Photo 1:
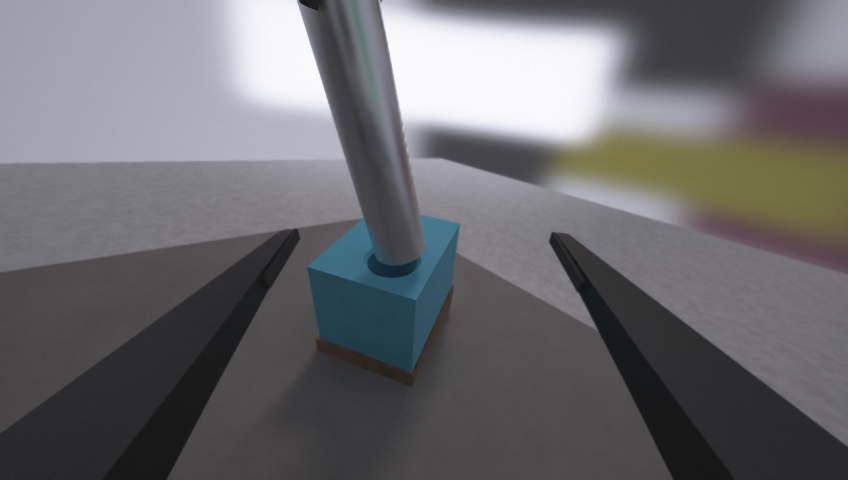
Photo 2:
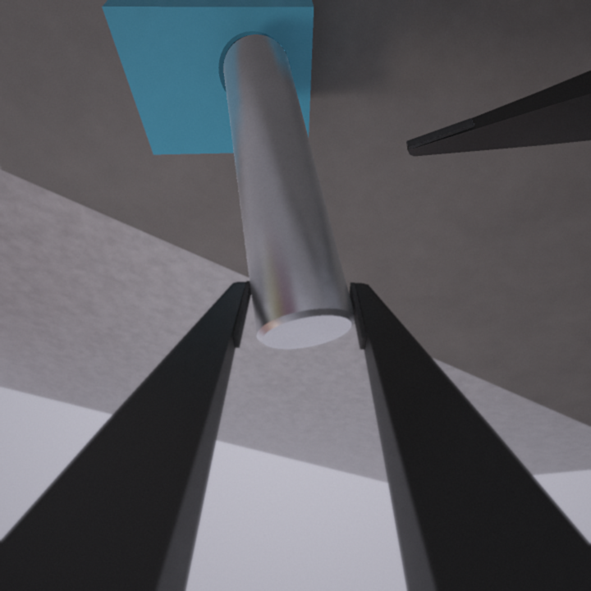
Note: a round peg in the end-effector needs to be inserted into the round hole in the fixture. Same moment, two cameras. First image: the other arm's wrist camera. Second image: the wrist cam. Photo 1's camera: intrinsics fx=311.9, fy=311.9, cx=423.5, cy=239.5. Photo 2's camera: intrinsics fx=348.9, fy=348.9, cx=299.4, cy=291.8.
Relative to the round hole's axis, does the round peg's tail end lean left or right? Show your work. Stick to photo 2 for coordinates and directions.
Tip at (256, 68)
50 mm back along its center line: (272, 152)
If it were straight, that would be at (255, 130)
The difference has a component of 18.3 px right
At about 2.87 px/mm, that's 18.3 / 2.87 = 6.4 mm
Its tail end leans asin(6.4 / 50) = 7° that way, so its tip points left
=> right
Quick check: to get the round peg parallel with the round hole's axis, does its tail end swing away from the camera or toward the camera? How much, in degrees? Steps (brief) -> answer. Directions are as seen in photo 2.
If it were straight, the round peg would be seen about 21° from end-on
It's seen about 31° from end-on
Its tail end leans 31 - 21 = 10° away from the camera, so its tip points toward the camera
=> toward, 10°
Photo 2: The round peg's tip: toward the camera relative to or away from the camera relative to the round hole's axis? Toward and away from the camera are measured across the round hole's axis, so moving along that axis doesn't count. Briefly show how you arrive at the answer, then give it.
Photo 2: tip at (256, 68), round hole at (255, 74)
Photo 1: tip at (400, 250), round hole at (392, 259)
Let g be the gap along the axis, d the offset away from photo 2's camera, and s the offset to the right in photo 2
s ≈ 0.4 mm
In photo 2 it looks -2.1 mm out along the axis: 0.36 g + 0.93 d = -2.1
In photo 1 it looks 4.7 mm out along the axis: 0.8 g + 0.31 d - 0.51 s = 4.7
Solving: g = 8.2 mm, d = -5.4 mm
=> toward
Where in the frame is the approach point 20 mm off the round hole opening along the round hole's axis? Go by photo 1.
(392, 228)
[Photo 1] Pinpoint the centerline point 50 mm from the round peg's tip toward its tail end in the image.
(379, 163)
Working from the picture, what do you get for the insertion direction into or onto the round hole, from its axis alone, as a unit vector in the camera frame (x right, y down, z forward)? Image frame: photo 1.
[-0.06, 0.84, 0.54]
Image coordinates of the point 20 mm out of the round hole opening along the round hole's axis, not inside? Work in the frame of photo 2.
(255, 94)
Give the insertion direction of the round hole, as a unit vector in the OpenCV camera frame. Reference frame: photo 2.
[-0.07, -0.80, 0.60]
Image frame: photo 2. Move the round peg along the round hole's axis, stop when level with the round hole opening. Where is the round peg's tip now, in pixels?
(256, 61)
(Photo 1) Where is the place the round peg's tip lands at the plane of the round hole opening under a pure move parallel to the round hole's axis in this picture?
(400, 262)
